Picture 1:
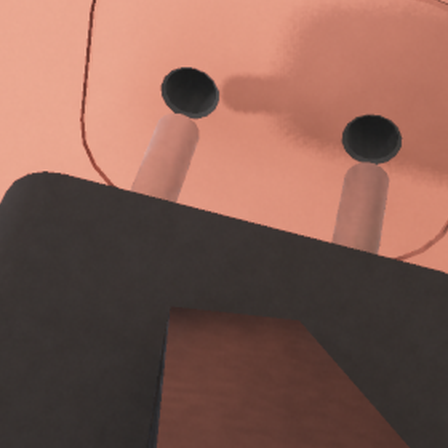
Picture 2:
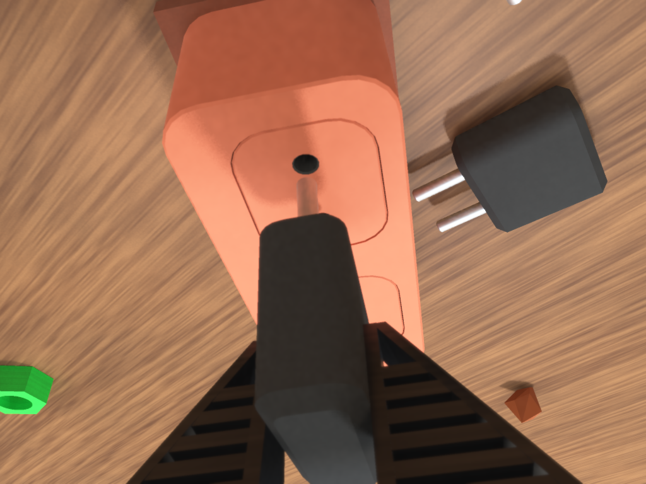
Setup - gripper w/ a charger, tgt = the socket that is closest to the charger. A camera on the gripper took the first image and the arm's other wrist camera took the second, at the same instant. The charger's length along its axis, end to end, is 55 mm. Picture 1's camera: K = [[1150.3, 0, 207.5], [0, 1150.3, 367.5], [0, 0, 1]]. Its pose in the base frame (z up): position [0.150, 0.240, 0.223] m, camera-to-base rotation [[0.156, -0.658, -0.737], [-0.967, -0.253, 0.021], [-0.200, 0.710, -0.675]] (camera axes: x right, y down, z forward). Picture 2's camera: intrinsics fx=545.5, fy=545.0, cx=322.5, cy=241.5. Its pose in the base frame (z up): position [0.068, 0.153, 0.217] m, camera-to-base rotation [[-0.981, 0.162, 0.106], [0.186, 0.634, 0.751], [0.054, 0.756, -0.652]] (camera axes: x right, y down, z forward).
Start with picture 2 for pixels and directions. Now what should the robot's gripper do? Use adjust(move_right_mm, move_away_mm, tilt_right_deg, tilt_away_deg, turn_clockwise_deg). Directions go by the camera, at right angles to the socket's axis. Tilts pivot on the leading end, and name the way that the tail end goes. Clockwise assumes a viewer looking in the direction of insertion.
adjust(0.0, 0.2, 0, 0, 0)
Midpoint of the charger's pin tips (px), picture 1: (272, 153)
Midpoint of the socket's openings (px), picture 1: (280, 116)
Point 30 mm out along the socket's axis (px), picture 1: (224, 318)
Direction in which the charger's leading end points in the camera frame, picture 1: [0.20, -0.71, 0.67]
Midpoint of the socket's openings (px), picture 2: (314, 194)
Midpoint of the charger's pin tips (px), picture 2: (315, 213)
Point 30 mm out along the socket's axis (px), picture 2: (320, 299)
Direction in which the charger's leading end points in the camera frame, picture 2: [-0.05, -0.76, 0.65]
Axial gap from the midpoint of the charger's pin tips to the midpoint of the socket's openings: 6.3 mm
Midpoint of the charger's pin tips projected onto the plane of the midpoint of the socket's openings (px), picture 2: (314, 193)
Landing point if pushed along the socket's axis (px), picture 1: (283, 117)
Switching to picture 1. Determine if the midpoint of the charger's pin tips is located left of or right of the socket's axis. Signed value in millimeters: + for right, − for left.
0.2
